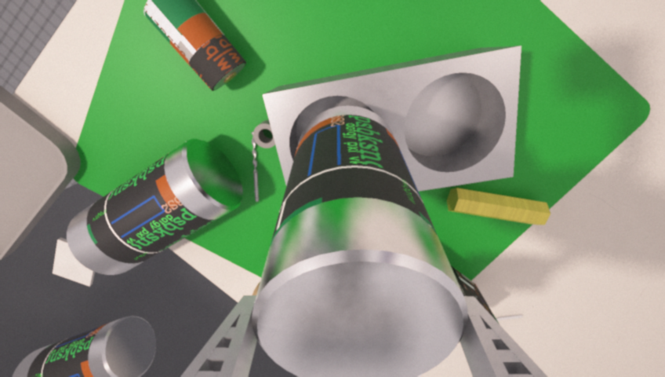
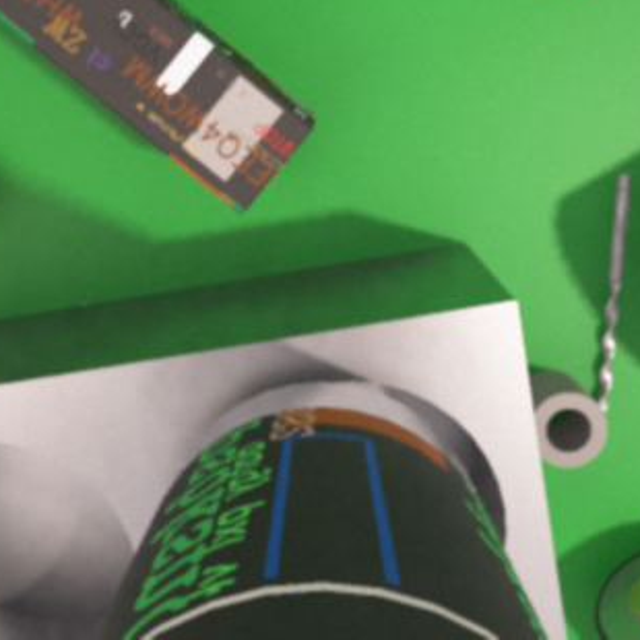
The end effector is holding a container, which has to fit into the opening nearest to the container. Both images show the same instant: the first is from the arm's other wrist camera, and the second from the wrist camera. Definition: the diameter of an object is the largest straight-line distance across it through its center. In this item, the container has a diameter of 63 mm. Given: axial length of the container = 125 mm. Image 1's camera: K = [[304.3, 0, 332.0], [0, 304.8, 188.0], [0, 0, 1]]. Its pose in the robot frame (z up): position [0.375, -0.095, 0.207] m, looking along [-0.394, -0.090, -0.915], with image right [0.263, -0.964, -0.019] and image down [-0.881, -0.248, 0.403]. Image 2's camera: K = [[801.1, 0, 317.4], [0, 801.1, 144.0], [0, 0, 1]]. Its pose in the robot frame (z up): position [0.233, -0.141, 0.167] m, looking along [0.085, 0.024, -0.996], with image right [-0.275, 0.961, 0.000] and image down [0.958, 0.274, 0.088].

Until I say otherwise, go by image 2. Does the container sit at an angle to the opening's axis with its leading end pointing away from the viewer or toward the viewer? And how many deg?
7.4° away

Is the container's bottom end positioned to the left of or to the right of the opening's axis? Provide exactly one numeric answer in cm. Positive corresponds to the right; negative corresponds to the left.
-0.6

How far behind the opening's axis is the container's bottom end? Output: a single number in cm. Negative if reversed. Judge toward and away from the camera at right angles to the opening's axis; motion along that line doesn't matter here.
-0.3
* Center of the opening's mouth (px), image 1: (337, 145)
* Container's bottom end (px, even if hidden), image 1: (346, 153)
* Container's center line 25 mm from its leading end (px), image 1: (348, 172)
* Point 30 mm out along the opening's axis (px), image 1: (336, 159)
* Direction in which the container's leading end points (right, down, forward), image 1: [0.01, -0.52, 0.86]
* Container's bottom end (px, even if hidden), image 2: (321, 543)
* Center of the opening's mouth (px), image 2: (351, 532)
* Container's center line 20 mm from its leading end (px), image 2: (321, 597)
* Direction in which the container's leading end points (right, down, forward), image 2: [0.01, 0.04, 1.00]
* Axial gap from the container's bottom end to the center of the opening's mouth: 0.9 cm
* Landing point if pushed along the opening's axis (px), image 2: (321, 518)
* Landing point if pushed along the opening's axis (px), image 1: (346, 149)

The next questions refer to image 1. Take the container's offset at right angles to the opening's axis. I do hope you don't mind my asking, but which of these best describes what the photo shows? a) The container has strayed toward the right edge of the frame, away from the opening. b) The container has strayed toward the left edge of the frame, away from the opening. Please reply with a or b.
a
